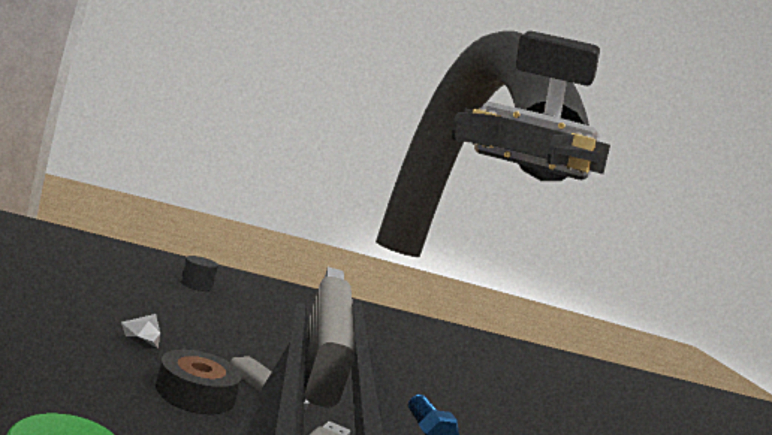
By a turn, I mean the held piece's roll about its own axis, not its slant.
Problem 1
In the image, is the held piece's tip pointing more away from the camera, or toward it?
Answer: away
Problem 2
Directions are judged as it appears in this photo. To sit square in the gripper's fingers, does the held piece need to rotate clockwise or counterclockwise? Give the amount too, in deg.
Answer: 17° counterclockwise
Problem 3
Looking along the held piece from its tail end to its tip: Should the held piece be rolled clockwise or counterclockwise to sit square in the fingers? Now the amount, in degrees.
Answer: 17° counterclockwise
